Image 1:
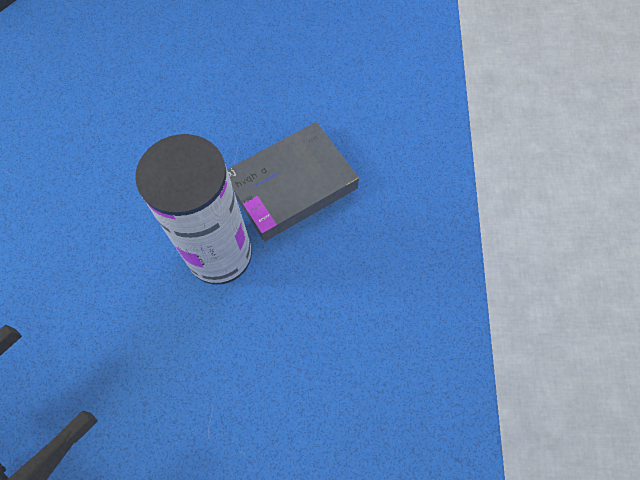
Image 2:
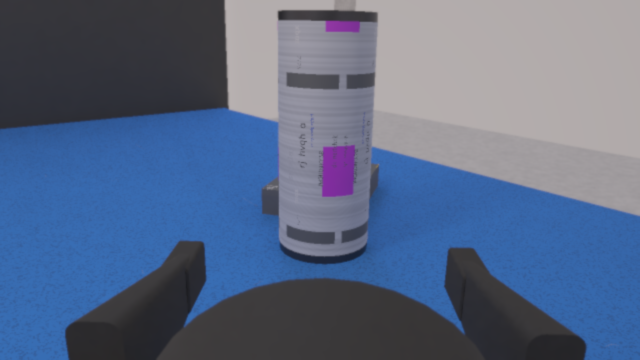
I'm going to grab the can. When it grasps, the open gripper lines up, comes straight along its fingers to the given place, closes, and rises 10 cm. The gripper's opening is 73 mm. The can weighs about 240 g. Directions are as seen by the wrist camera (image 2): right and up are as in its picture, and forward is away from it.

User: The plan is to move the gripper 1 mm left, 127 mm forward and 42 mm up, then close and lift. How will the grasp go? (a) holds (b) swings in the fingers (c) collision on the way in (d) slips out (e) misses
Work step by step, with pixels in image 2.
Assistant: Open fingertips: (255, 150) and (385, 153)
Their height above the table: 59 mm
Way in: clear.
The fingers overlap it by 21 mm from their tips.
Width at the pads: 50 mm
Once gripped, the pads press on it about 15° from head-on.
Weight: about 240 g
Center of mass: (325, 136)
The pads can hold that.
Answer: a
